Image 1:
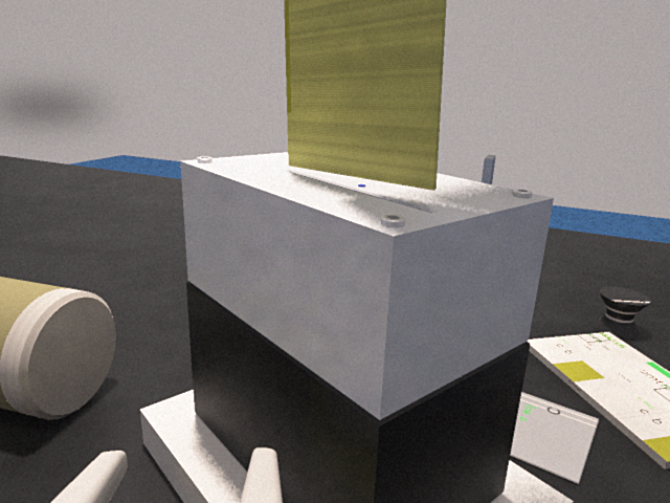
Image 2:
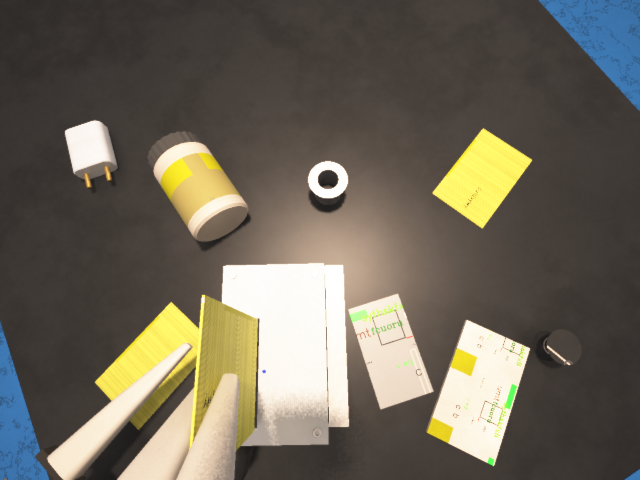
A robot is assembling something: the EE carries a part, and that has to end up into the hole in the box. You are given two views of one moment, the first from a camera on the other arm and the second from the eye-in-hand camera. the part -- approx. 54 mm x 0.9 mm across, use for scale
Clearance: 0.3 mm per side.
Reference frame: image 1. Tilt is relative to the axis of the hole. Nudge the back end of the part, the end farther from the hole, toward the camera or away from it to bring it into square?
Toward the camera
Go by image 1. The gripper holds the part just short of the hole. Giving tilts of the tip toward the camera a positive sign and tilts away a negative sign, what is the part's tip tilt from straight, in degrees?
+3°
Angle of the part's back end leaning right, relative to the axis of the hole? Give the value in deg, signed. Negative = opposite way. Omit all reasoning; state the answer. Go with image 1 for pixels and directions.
-2
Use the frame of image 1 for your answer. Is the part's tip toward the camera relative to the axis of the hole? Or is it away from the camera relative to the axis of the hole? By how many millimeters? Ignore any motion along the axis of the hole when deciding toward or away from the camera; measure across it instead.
toward, 0.1 mm
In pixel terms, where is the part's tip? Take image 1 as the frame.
[351, 176]
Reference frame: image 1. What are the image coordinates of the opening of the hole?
[350, 188]
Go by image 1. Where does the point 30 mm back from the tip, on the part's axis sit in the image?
[352, 48]
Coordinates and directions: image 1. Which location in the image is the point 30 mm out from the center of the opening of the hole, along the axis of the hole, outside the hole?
[356, 62]
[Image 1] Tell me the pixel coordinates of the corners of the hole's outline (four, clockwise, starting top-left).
[288, 171], [292, 171], [432, 210], [428, 211]
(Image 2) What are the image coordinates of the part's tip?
[255, 372]
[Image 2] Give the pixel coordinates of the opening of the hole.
[256, 371]
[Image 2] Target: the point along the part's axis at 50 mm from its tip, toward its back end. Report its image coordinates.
[229, 380]
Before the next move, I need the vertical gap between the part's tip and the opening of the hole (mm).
3.0 mm
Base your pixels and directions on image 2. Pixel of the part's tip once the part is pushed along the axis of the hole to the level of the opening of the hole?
[256, 371]
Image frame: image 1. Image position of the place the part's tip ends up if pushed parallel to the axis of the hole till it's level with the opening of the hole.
[350, 188]
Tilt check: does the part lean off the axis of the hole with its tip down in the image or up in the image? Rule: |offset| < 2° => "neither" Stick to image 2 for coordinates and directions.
down
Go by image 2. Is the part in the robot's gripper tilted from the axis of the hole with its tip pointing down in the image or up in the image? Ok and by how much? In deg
down, 3°
